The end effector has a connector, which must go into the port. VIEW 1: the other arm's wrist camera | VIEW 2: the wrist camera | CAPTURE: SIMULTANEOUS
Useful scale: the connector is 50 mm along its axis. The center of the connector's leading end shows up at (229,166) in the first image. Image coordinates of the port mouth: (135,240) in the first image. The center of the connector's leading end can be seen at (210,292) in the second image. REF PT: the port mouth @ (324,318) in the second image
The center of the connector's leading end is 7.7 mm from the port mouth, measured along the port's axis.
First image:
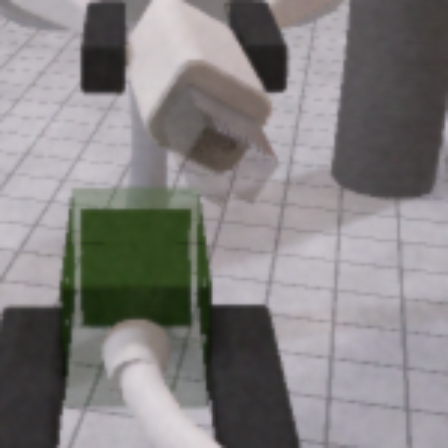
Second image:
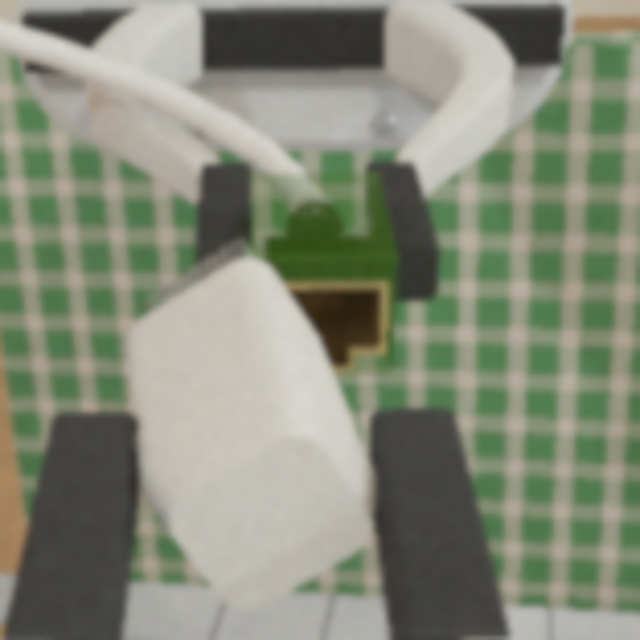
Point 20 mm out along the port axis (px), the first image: (135,179)
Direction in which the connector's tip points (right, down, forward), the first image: [0.11, 0.51, -0.85]
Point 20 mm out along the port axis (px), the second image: (333,406)
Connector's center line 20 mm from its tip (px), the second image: (229,367)
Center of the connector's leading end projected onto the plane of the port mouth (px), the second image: (211,262)
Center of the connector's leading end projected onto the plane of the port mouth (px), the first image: (234,189)
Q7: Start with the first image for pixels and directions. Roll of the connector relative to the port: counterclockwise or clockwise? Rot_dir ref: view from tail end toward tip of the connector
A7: Counterclockwise
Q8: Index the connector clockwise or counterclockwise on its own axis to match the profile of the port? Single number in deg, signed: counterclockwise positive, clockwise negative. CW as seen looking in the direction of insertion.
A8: -31
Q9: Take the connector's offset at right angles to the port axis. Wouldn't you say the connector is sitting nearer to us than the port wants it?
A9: Yes
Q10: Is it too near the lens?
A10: Yes
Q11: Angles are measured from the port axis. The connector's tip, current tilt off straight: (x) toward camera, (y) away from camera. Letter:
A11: y
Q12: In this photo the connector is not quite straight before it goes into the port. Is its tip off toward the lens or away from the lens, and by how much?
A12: Away from the lens, 5°
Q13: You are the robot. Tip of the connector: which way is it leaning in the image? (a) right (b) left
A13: a
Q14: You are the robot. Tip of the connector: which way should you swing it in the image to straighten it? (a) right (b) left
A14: b
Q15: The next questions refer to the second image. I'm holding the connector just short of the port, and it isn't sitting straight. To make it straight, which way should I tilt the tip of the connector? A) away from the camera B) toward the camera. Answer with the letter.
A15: B
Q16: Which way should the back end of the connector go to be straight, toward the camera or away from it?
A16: Away from the camera, by 4°.
